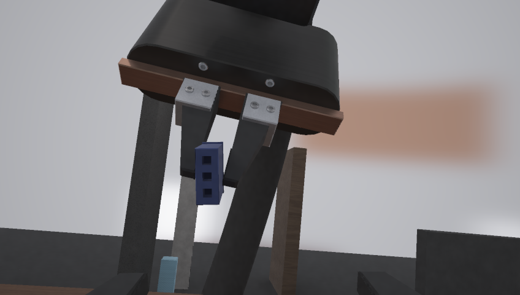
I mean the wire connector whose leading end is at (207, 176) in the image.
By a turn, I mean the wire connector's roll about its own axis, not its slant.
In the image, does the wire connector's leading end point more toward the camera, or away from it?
Toward

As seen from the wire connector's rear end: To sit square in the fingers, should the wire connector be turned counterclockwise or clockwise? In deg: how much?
14 degrees counterclockwise
